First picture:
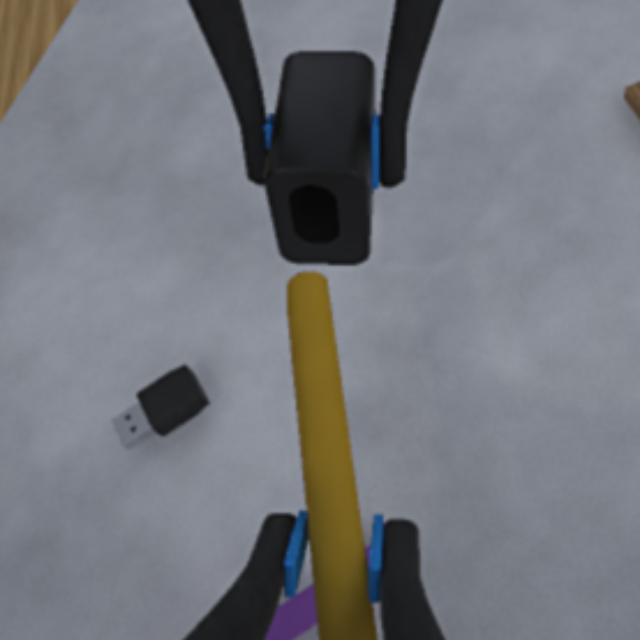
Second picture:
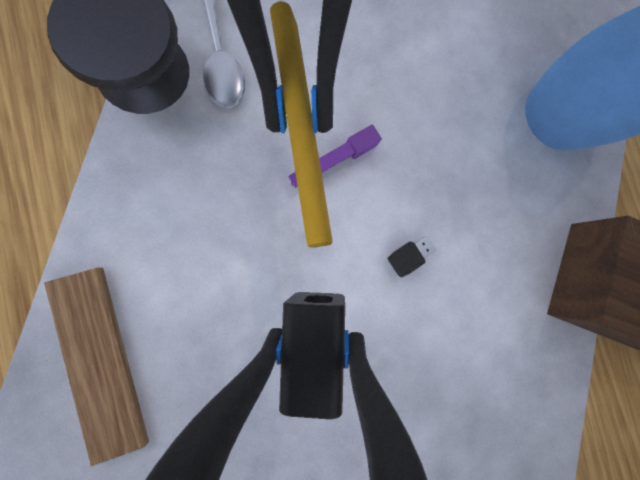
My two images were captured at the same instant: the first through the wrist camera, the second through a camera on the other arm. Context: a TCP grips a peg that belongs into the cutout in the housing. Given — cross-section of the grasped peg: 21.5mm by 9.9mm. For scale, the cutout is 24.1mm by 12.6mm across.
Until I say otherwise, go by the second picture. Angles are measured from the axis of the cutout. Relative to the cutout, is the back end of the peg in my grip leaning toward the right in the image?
No

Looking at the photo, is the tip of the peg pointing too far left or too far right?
It's pointing too far right.

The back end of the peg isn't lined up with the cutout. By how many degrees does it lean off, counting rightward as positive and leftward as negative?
-11°
